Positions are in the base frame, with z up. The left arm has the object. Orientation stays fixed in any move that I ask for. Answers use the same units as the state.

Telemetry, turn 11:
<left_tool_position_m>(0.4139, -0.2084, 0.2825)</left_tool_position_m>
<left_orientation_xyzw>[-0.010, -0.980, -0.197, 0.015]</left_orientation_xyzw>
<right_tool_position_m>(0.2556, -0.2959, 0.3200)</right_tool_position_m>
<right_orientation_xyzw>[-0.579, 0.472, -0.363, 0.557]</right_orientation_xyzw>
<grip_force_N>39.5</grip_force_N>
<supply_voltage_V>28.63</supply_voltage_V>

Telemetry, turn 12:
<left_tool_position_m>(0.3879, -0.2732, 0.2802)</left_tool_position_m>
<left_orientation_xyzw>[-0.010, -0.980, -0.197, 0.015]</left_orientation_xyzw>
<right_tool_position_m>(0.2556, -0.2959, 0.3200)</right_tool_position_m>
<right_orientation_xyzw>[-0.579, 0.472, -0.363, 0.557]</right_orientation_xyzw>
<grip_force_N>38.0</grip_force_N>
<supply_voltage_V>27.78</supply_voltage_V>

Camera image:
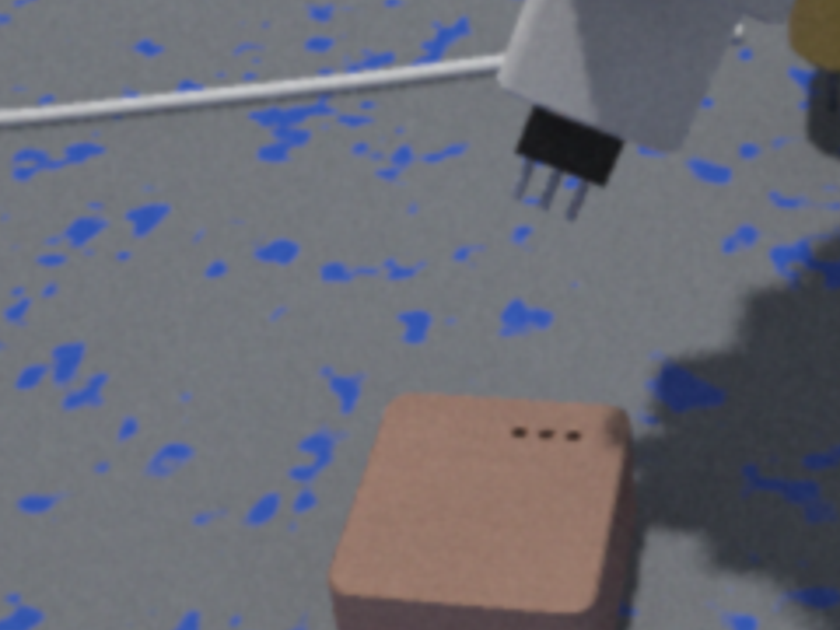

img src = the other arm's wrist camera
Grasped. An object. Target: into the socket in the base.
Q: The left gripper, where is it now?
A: (0.3879, -0.2732, 0.2802)
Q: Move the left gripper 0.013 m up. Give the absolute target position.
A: (0.3879, -0.2732, 0.2932)
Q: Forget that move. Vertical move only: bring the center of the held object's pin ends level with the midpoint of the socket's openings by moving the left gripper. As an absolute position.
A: (0.3879, -0.2732, 0.2475)
